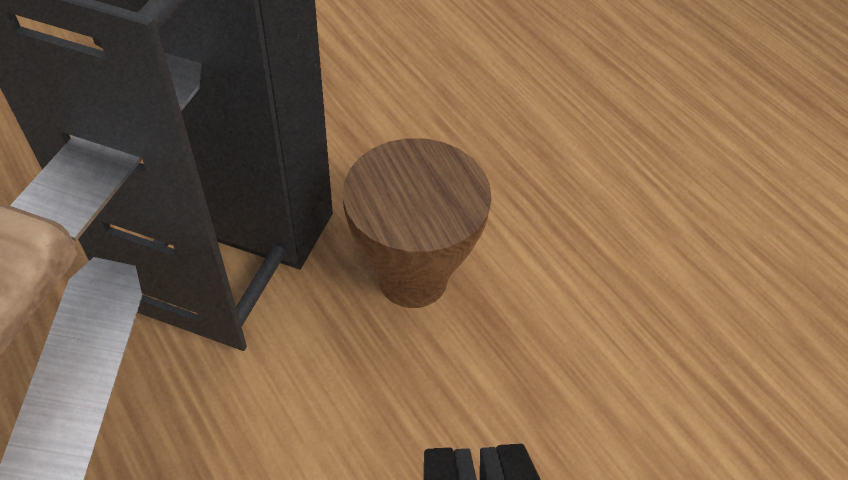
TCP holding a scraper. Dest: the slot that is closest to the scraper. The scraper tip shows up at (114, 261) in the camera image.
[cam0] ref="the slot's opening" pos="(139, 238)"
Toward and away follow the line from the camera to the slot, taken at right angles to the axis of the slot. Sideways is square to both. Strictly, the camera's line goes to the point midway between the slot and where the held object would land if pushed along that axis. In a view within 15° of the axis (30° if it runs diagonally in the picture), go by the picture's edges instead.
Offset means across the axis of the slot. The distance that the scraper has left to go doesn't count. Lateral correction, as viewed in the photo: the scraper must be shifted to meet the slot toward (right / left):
Right

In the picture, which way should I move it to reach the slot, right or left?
right

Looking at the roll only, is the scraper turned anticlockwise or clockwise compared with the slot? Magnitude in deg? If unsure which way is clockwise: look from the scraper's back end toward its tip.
Clockwise, 15 deg

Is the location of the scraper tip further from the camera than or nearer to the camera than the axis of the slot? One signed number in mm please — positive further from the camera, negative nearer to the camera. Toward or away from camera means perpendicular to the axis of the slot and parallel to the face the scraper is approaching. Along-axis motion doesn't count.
-0.3

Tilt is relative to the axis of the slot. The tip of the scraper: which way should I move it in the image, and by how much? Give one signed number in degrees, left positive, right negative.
-16°

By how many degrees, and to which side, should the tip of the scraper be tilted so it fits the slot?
16° to the right

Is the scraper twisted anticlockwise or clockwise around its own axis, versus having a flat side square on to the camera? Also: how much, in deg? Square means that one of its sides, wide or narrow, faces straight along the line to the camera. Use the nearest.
Anticlockwise, 11 deg

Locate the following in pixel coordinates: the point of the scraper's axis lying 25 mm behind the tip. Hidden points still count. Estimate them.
(85, 347)

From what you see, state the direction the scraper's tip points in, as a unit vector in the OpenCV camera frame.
[0.10, -0.86, 0.50]

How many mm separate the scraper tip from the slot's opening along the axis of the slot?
9.7 mm

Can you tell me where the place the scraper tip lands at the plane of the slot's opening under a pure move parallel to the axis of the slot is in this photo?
(134, 235)
